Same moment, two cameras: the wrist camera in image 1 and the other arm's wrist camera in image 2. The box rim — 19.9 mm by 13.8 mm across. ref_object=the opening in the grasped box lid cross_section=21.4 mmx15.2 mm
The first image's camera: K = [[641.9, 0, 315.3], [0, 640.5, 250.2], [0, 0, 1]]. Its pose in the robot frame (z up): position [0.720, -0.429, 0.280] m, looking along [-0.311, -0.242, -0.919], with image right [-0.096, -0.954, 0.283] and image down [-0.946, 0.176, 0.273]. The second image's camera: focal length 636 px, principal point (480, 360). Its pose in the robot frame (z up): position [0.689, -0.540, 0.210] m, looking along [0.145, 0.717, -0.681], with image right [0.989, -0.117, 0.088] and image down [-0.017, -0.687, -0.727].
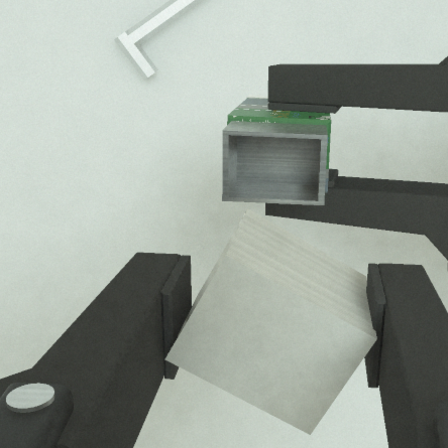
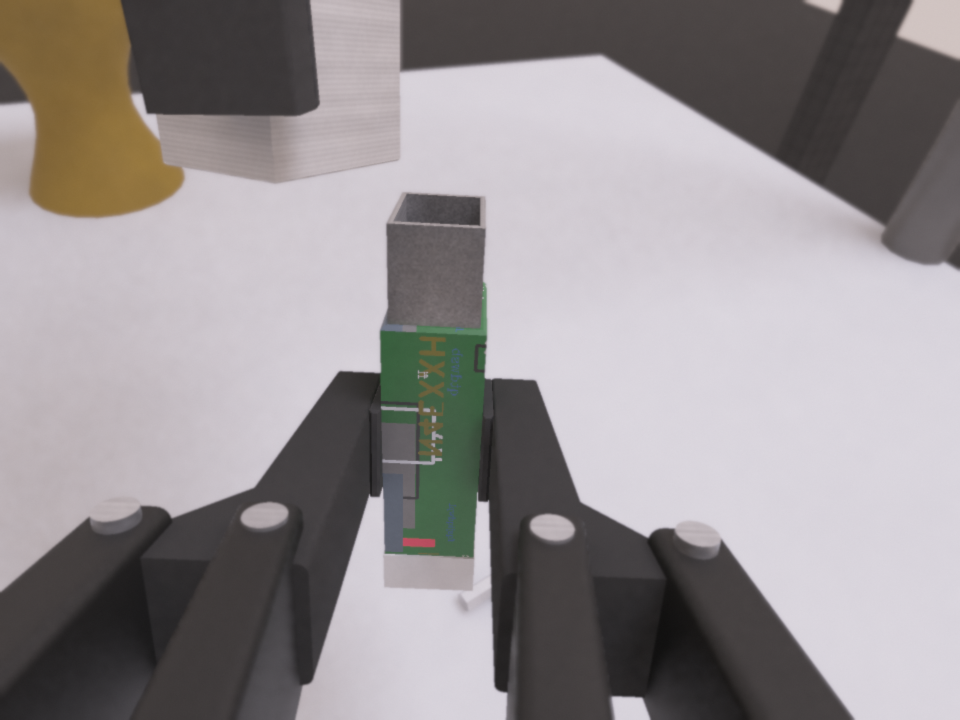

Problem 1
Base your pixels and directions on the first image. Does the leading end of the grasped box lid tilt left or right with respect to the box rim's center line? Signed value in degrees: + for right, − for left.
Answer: 1
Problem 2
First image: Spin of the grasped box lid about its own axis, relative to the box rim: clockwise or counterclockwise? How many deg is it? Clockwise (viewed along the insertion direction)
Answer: 28° clockwise
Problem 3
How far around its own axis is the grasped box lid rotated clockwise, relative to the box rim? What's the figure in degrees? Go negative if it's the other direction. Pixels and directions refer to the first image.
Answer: 28
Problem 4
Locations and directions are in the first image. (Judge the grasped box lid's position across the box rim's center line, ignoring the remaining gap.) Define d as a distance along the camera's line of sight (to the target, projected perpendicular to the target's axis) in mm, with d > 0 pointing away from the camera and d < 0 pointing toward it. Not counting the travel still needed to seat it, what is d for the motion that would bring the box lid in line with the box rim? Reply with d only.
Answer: -20.8
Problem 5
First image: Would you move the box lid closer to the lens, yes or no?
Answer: Yes
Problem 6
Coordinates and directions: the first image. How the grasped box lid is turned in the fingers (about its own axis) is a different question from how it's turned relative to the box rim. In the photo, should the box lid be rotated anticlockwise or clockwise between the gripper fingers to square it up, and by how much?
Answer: It should be rotated 28° anticlockwise between the fingers.
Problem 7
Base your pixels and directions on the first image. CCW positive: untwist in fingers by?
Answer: +28°
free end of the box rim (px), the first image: (274, 168)
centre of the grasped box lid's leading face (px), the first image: (281, 284)
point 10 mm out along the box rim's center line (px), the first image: (270, 179)
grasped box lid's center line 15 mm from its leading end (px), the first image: (276, 315)
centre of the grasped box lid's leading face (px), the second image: (290, 162)
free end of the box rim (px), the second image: (440, 208)
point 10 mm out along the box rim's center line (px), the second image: (442, 139)
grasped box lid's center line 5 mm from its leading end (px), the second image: (287, 125)
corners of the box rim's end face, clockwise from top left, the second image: (402, 191), (485, 196), (486, 228), (386, 223)
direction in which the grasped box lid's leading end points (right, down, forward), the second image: [-0.05, 0.90, 0.44]
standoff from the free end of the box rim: 6.0 mm
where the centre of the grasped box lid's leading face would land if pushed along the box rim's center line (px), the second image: (293, 204)
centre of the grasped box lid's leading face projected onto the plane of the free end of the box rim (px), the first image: (283, 273)
